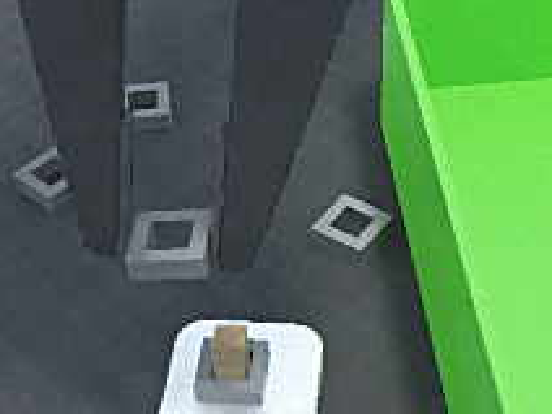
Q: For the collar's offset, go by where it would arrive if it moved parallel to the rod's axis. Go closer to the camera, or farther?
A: Farther.
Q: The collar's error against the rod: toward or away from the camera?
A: Toward
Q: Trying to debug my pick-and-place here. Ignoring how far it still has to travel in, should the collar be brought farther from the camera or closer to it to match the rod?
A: Farther
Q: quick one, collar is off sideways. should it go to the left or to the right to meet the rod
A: to the right
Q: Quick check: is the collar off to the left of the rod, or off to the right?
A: It's off to the left.
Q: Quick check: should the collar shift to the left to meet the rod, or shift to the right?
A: It should shift to the right.
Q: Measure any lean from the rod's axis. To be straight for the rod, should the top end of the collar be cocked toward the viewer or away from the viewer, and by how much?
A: Toward the viewer, 6°
